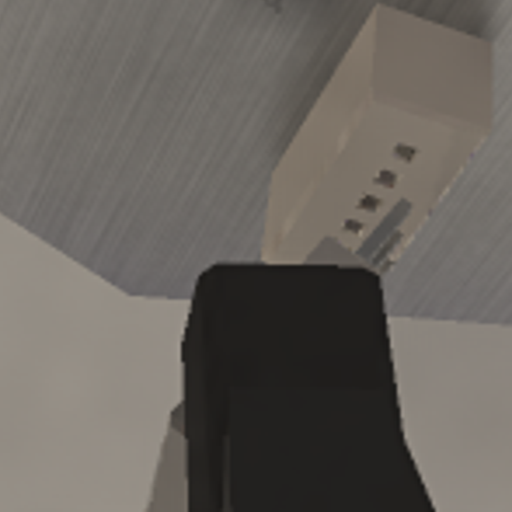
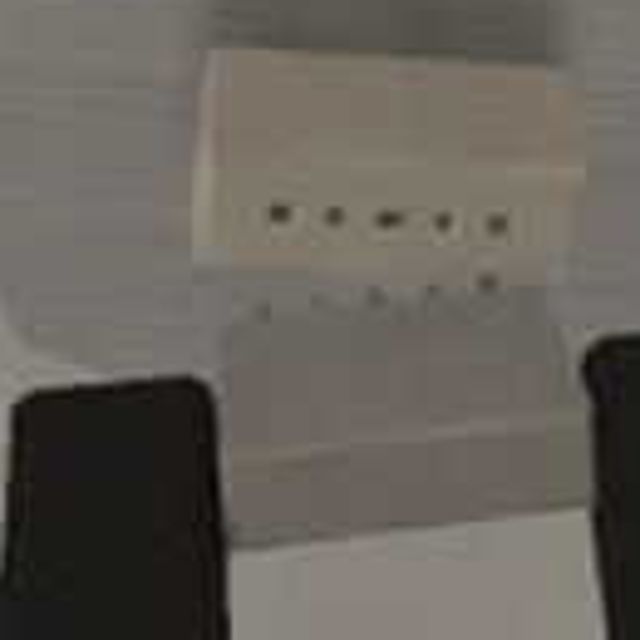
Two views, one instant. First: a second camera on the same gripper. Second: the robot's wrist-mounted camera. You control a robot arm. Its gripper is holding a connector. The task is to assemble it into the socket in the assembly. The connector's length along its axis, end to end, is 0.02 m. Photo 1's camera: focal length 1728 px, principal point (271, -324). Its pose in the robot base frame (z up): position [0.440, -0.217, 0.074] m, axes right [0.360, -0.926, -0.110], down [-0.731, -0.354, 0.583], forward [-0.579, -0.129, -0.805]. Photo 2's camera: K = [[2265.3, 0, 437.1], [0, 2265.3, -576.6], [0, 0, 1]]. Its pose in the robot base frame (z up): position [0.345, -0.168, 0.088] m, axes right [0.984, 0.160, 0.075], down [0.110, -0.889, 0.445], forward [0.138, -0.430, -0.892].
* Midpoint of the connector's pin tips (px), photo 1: (386, 262)
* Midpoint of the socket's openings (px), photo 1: (370, 203)
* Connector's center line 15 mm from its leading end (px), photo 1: (233, 448)
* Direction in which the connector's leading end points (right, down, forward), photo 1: [0.56, -0.38, 0.74]
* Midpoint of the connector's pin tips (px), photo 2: (376, 296)
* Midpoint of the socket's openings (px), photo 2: (390, 221)
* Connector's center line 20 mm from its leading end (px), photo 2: (412, 483)
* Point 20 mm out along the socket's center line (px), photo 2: (420, 620)
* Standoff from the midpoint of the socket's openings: 3.1 mm
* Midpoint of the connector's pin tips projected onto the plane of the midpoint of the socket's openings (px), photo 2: (372, 244)
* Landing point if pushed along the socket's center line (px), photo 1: (389, 217)

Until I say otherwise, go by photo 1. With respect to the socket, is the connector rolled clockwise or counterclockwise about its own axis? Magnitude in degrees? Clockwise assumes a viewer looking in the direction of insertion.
Counterclockwise, 11°

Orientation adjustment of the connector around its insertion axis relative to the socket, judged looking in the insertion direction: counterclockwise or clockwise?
clockwise

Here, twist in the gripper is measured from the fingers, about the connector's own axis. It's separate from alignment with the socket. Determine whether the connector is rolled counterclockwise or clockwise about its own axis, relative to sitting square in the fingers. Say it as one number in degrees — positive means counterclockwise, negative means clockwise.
1

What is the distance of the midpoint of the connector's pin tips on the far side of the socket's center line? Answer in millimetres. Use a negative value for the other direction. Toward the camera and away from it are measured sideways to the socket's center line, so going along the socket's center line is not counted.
1.1

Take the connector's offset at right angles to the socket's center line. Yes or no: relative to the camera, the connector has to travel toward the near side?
Yes

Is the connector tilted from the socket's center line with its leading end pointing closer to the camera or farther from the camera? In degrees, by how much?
Farther, 8°

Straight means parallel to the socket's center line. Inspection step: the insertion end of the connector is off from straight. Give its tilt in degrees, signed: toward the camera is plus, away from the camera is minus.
-8°

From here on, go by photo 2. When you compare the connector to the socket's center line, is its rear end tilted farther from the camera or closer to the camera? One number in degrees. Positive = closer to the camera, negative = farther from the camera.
29

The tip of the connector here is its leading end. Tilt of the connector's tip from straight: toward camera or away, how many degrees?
Away, 29°
